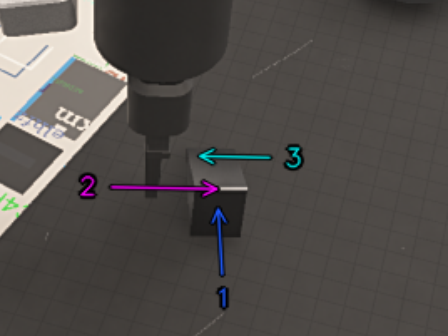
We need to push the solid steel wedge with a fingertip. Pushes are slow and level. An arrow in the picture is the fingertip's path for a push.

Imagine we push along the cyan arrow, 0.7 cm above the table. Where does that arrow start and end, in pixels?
From [270, 157] to [200, 156]

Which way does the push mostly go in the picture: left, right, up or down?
left

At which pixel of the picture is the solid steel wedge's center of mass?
[215, 189]

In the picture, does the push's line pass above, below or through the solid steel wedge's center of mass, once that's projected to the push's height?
Above it

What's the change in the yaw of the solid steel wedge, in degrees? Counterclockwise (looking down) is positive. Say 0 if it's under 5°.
34
